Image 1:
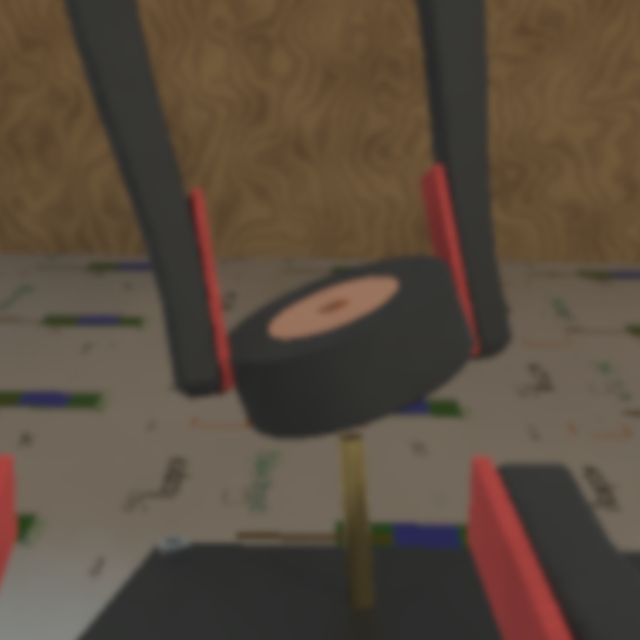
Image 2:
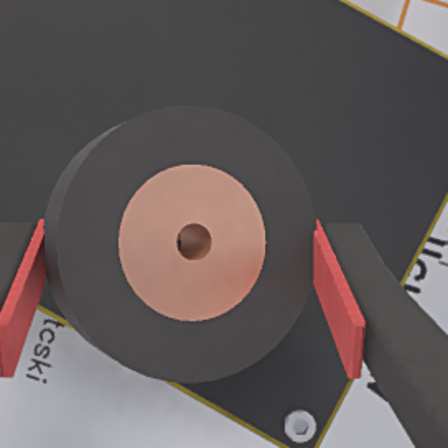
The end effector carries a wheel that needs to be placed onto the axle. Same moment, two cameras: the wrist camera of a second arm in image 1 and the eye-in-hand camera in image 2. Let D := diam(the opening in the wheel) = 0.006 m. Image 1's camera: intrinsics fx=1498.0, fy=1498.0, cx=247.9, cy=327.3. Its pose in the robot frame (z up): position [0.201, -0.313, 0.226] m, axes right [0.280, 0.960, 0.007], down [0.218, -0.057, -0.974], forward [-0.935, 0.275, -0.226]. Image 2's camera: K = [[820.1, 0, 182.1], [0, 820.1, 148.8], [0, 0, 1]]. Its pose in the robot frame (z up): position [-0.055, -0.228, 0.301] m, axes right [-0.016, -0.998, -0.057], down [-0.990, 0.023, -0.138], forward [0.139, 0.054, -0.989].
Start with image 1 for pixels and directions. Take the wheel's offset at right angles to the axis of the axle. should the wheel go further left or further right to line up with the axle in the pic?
further left
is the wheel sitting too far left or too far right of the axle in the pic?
too far right
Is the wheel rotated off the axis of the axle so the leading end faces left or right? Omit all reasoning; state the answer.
right
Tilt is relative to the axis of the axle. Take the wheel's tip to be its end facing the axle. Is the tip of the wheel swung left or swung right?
It's swung right.
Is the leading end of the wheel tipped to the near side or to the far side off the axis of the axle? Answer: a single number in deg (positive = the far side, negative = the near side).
5.6
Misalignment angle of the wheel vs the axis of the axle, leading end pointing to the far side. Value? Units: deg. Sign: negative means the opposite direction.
5.6
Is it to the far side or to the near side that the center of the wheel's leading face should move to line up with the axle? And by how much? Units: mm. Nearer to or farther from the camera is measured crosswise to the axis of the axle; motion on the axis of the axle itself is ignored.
near side, 3 mm
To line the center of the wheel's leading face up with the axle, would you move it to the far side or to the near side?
near side
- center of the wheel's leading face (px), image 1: x=362, y=382
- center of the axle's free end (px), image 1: x=351, y=437
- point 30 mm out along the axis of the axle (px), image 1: x=341, y=277
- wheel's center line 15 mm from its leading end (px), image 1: x=334, y=310
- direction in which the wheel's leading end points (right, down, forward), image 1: [0.36, 0.89, 0.27]
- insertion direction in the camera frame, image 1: [0.07, 0.98, 0.21]
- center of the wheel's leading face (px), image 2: x=165, y=240
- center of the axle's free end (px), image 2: x=184, y=227
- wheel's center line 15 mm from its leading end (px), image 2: x=192, y=241
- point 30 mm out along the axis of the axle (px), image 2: x=187, y=227
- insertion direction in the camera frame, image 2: [-0.01, 0.10, 0.99]
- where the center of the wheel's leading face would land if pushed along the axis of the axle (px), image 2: x=165, y=240
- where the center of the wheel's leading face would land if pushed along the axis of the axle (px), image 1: x=364, y=431
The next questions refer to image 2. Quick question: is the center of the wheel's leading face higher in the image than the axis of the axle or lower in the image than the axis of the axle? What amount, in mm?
lower, 2 mm
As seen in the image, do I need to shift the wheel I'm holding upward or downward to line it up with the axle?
upward
